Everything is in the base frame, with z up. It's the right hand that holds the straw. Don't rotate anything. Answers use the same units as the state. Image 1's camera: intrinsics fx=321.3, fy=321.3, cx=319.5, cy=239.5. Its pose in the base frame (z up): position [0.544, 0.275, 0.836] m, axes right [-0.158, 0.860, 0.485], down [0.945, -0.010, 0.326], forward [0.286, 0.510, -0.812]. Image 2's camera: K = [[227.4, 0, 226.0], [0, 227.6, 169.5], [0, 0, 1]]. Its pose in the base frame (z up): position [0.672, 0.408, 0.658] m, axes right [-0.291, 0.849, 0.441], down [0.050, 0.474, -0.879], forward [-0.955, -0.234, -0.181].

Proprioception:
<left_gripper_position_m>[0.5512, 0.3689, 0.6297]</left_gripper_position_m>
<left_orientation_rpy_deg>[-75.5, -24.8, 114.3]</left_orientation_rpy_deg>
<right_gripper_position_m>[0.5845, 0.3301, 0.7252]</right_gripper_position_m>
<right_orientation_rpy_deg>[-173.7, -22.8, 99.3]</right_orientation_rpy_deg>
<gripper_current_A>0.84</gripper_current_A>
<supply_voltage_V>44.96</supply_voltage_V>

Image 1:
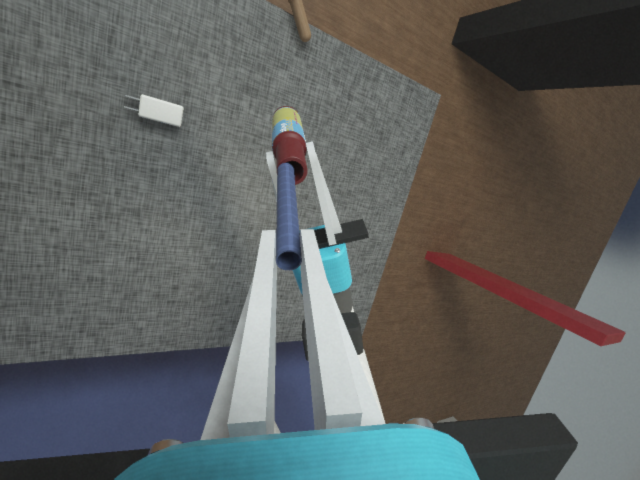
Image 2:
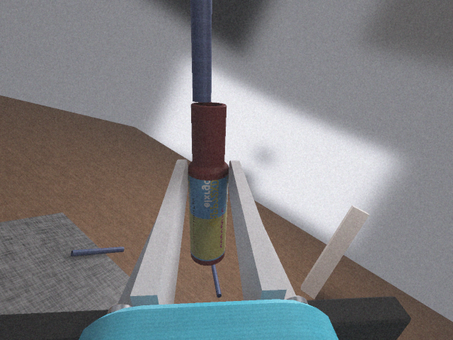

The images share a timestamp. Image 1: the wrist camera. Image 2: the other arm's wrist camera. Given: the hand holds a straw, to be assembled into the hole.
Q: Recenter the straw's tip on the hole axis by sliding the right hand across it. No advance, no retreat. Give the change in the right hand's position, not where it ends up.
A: [0.0003, 0.0038, 0.0012]
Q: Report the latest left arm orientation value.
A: [-75.5, -24.8, 114.3]
